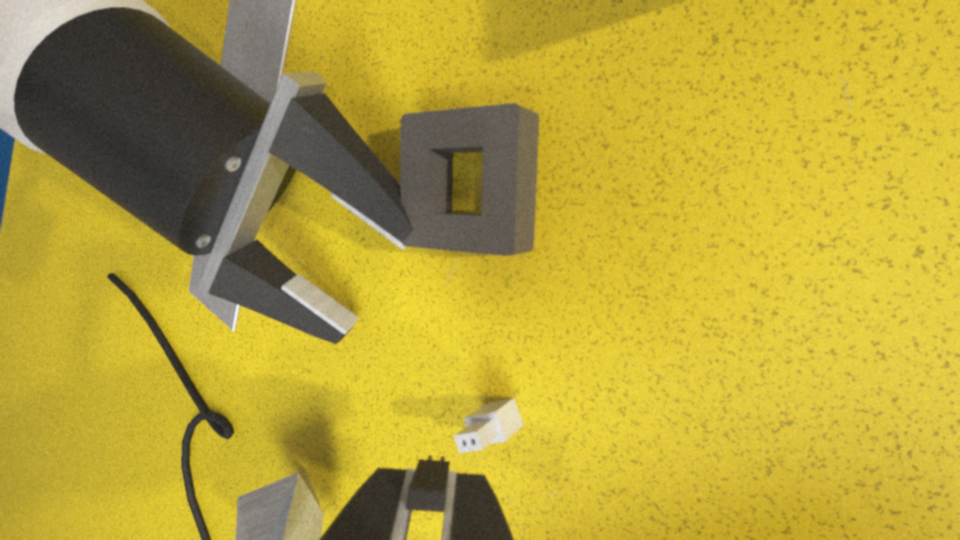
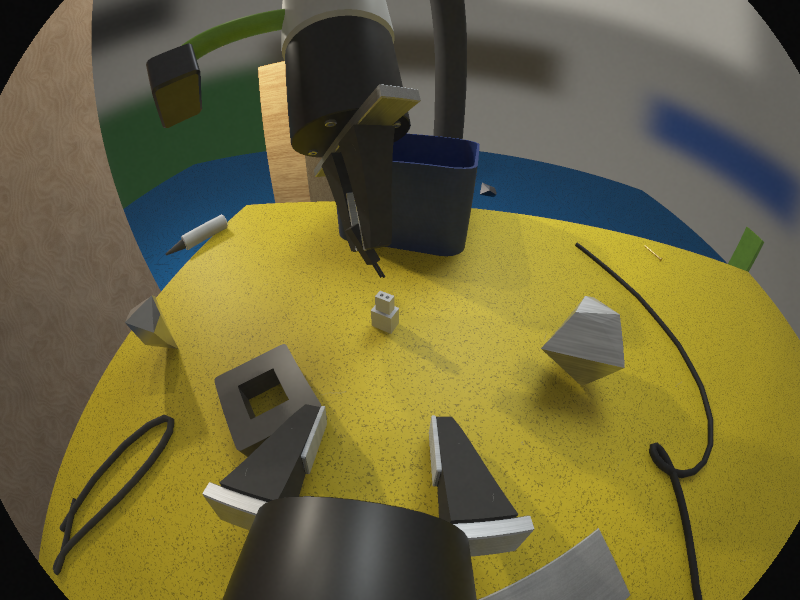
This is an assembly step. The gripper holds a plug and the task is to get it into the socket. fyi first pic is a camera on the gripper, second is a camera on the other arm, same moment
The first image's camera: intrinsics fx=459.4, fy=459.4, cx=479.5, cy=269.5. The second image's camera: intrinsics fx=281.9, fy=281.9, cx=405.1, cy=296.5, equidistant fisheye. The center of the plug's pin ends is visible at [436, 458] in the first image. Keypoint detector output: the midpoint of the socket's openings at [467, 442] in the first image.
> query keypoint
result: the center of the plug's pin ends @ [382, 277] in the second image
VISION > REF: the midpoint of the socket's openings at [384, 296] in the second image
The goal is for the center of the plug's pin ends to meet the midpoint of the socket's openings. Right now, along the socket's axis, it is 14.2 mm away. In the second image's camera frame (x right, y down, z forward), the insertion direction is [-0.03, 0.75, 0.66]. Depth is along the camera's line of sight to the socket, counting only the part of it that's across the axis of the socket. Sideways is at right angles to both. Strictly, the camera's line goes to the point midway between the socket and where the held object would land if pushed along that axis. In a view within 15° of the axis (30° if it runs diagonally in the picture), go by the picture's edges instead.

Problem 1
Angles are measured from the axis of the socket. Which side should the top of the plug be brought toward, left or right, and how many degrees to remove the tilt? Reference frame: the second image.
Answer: Right, 29°
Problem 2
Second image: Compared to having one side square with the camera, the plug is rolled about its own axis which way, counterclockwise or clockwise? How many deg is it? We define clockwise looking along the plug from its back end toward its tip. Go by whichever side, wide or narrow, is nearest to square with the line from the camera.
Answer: Hard to tell from this view: probably between 10 deg clockwise and 28 deg counterclockwise. I'd look again from closer, or from another side.
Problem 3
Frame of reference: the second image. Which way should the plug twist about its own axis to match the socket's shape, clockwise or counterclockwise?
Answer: counterclockwise
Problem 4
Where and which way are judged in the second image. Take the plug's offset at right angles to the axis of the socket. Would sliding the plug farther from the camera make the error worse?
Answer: No
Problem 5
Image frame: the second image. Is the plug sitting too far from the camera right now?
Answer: No
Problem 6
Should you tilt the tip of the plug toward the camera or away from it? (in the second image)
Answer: away
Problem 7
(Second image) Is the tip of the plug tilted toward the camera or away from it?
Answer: toward
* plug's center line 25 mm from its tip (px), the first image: [427, 493]
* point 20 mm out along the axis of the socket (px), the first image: [426, 475]
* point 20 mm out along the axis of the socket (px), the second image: [383, 265]
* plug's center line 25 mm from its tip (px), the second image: [356, 234]
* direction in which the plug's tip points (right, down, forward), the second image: [0.48, 0.79, 0.37]
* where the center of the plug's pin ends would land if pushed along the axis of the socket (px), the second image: [383, 298]
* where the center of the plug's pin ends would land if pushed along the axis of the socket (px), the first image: [464, 436]
